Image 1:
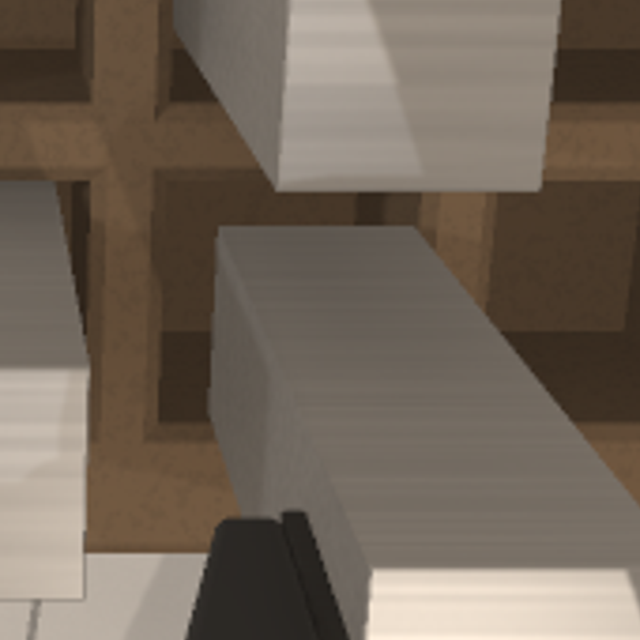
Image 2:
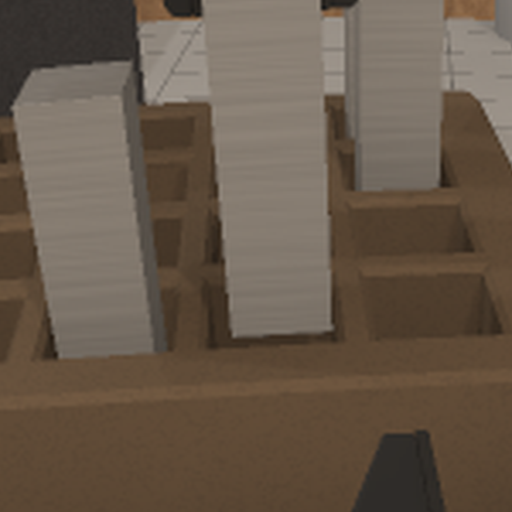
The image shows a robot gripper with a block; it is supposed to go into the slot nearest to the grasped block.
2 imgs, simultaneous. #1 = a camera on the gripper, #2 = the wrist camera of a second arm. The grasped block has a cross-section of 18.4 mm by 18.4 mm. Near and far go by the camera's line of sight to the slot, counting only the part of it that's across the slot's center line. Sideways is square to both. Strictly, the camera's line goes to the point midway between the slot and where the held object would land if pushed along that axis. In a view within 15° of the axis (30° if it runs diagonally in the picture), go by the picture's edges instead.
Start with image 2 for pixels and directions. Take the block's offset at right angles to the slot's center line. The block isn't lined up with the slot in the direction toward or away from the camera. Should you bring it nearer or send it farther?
Farther
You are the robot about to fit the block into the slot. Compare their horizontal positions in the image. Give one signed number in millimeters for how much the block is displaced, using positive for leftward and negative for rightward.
-1.9 mm
